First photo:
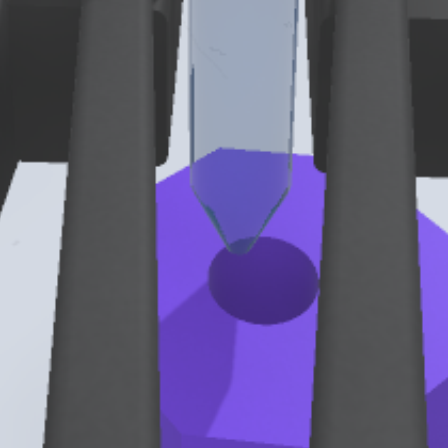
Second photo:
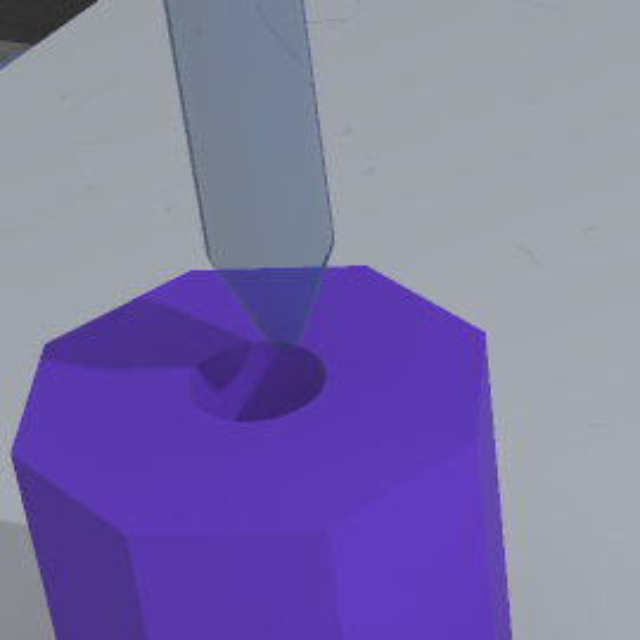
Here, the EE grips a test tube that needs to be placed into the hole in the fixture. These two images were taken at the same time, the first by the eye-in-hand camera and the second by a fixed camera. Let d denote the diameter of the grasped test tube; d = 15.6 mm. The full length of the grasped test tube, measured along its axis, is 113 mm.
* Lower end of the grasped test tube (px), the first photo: (238, 245)
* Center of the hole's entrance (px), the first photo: (263, 279)
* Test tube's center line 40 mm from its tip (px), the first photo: (243, 42)
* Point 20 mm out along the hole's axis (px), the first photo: (266, 182)
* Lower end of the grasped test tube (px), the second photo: (285, 340)
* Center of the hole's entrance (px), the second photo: (256, 380)
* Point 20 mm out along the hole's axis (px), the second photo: (234, 242)
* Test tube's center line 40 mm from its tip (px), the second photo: (240, 48)
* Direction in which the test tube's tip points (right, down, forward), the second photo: [0.03, 0.75, 0.67]
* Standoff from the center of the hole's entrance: 3.1 mm
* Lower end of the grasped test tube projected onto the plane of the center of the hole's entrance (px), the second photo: (288, 361)
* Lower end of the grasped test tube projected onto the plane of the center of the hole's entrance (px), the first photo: (238, 259)
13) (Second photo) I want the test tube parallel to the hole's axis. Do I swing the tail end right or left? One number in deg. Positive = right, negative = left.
0
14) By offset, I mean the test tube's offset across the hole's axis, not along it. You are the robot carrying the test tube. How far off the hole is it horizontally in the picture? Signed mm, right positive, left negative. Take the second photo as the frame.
+4.2 mm
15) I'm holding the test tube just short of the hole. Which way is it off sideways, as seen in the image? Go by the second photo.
Right.
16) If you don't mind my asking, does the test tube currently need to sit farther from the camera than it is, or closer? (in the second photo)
closer
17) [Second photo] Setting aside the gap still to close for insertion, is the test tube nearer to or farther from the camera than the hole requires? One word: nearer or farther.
farther
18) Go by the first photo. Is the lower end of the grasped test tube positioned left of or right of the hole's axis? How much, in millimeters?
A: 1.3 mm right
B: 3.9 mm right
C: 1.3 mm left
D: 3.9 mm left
D
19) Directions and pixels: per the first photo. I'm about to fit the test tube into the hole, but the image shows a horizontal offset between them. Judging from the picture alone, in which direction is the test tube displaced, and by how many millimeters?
Left, 3.9 mm.
